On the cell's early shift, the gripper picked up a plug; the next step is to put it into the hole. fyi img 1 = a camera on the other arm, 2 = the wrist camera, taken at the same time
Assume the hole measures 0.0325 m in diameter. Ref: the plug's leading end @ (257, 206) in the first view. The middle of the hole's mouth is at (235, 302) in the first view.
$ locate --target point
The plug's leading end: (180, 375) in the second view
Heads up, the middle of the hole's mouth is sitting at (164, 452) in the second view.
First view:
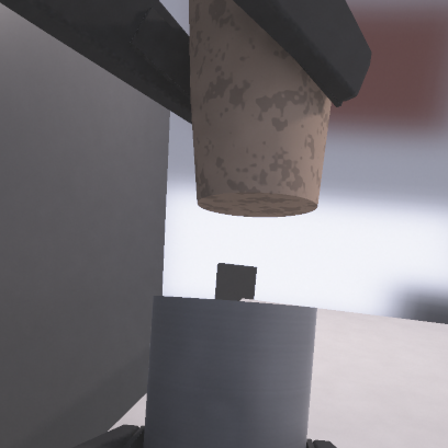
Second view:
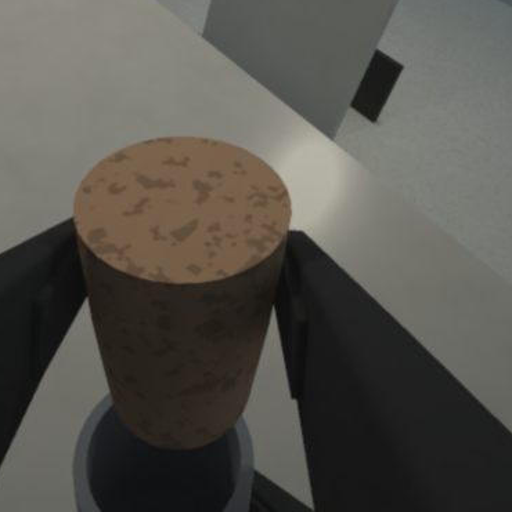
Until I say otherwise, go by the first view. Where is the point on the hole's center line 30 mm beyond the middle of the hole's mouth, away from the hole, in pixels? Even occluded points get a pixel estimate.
(245, 173)
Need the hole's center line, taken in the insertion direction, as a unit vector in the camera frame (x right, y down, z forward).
[-0.07, 1.00, 0.04]
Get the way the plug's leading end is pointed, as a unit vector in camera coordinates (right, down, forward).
[-0.03, 1.00, 0.06]
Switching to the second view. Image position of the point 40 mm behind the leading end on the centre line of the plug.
(183, 224)
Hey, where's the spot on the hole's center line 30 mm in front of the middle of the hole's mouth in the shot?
(165, 357)
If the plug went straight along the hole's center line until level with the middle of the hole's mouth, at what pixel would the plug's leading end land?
(178, 443)
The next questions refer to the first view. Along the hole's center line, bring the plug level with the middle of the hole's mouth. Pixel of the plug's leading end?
(250, 303)
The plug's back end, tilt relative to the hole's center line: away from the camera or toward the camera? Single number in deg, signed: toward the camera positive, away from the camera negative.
1
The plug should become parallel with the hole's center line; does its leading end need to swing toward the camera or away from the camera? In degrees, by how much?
Toward, 1°
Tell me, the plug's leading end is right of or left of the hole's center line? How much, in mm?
Right, 3 mm
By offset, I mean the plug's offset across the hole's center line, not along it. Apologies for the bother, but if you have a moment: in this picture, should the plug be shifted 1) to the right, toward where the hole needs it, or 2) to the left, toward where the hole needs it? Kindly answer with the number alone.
2
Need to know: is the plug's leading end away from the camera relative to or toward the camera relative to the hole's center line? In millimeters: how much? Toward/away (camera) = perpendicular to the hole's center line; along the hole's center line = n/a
Toward, 1 mm
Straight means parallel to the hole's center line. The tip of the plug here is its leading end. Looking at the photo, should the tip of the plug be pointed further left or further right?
It should be pointed further left.
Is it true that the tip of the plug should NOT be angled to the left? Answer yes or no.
no
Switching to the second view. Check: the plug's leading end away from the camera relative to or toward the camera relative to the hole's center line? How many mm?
Away, 2 mm
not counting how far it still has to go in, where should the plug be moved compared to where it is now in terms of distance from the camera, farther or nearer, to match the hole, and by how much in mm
nearer, 2 mm
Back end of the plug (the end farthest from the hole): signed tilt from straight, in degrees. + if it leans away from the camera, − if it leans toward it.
-3°
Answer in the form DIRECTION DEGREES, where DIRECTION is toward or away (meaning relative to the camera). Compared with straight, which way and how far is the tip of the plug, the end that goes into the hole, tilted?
away 3
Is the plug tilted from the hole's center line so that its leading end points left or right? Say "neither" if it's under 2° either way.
neither
